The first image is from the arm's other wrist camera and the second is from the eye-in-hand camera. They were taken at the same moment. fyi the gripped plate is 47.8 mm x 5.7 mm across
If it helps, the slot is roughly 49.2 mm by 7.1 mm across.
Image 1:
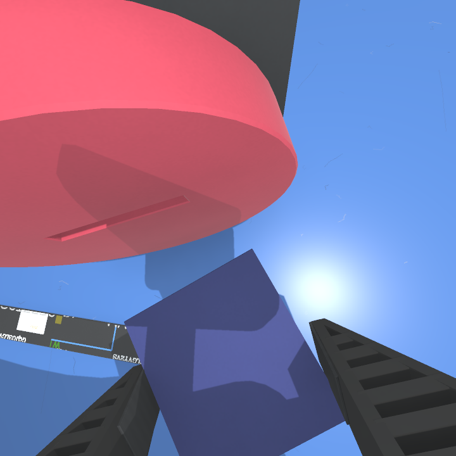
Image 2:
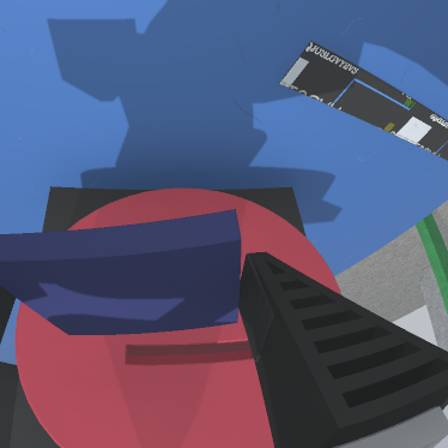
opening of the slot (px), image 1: x=118, y=219
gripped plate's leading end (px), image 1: x=189, y=284
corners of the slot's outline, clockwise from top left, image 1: x=45, y=238, x=182, y=195, x=189, y=202, x=61, y=241
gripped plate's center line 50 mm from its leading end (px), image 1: x=267, y=442
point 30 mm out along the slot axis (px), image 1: x=134, y=308
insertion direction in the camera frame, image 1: [-0.26, -0.94, 0.21]
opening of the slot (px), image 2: x=198, y=353
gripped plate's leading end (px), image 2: x=150, y=323
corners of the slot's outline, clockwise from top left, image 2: x=126, y=344, x=265, y=337, x=267, y=356, x=125, y=363
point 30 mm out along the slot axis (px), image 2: x=216, y=332
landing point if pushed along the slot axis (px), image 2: x=145, y=343
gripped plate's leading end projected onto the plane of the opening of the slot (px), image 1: x=171, y=207
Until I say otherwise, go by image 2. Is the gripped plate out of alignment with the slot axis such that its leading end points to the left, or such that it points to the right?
right
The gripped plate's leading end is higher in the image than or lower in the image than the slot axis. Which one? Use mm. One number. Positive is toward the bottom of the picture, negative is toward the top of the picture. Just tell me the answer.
-4.8
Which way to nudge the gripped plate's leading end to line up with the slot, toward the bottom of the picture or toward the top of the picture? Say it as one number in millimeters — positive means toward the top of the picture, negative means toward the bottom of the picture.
-4.8
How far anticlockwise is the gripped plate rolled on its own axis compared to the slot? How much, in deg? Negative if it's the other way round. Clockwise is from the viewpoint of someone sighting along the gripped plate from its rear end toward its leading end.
1
